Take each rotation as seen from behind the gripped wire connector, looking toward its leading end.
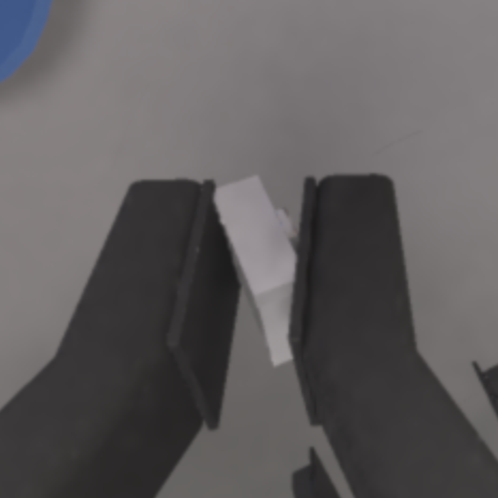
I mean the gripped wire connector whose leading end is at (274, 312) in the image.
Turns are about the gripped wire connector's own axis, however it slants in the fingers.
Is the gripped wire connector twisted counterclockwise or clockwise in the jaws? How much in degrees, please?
25° counterclockwise

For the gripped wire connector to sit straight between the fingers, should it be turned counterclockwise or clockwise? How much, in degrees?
25° clockwise

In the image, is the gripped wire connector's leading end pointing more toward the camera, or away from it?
away
